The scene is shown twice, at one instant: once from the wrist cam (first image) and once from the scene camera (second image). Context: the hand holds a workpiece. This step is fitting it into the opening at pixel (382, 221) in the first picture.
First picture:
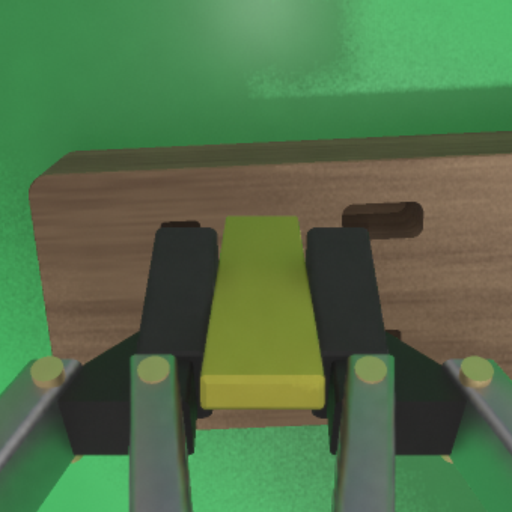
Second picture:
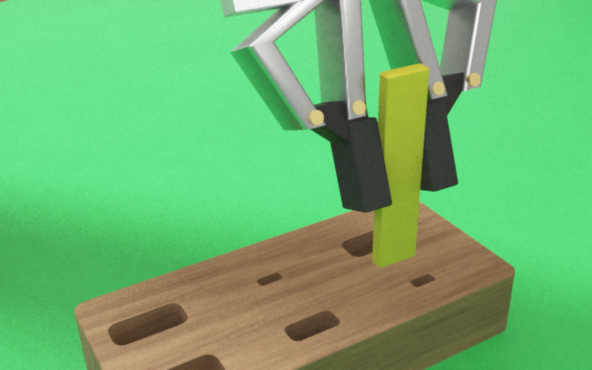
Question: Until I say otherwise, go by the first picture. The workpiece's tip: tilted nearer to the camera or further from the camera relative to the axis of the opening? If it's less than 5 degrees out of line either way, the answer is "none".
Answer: none
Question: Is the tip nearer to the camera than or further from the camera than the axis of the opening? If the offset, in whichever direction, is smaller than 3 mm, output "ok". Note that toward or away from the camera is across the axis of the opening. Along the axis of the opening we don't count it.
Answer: nearer
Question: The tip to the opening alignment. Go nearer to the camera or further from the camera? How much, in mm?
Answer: further, 14.4 mm
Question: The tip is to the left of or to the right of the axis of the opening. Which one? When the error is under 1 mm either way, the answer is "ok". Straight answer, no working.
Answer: left
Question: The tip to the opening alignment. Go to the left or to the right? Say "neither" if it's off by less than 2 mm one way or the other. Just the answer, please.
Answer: right
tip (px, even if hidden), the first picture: [261, 225]
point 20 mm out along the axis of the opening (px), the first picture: [396, 246]
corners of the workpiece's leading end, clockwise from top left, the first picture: [229, 218], [294, 218], [294, 233], [229, 233]
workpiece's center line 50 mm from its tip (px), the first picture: [262, 320]
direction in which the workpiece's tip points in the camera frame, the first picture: [0.00, -0.31, 0.95]
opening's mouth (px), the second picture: [312, 325]
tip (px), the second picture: [393, 259]
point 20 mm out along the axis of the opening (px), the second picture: [311, 281]
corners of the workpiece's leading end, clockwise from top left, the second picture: [374, 263], [407, 251], [412, 256], [379, 268]
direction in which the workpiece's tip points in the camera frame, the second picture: [0.02, 0.87, 0.50]
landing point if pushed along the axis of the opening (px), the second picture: [390, 308]
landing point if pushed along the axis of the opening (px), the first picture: [261, 199]
